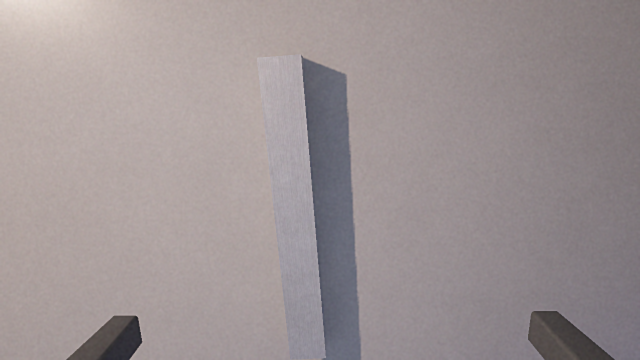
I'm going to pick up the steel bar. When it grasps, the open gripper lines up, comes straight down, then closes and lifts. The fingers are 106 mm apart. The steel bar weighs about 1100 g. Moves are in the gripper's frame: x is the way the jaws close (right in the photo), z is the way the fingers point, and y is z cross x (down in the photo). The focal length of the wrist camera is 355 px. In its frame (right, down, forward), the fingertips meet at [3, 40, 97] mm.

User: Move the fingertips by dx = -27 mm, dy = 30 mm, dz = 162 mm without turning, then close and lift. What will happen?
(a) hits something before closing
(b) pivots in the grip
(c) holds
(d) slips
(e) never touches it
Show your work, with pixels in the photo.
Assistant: Open fingertips: [221, 222] and [364, 219]
Their height above the table: 13 mm
Way in: clear.
The fingers overlap it by 9 mm from their tips.
Width at the pads: 28 mm
Once gripped, the pads press on it head-on.
Weight: about 1100 g
Center of mass: [296, 218], 1 mm horizontally from the middle of where it's gripped
The pads can hold that.
Answer: c
